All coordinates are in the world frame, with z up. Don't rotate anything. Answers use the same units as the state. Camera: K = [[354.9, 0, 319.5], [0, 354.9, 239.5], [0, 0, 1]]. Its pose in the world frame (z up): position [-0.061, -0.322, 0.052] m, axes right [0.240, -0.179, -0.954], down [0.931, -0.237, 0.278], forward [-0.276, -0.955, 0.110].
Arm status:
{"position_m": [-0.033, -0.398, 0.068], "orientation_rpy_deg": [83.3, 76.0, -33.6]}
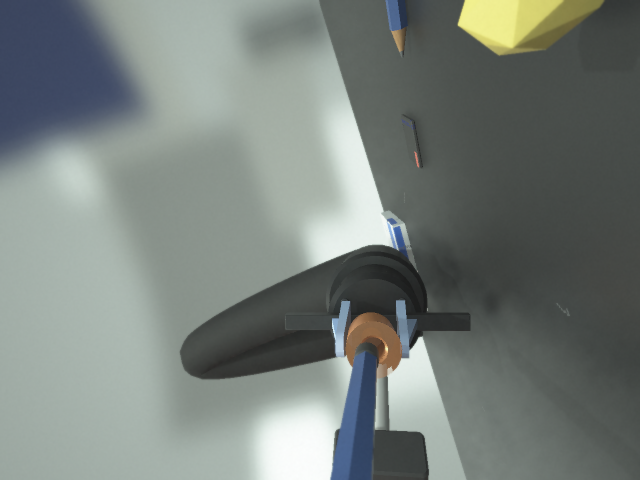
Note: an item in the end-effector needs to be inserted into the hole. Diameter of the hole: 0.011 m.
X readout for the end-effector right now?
-0.033
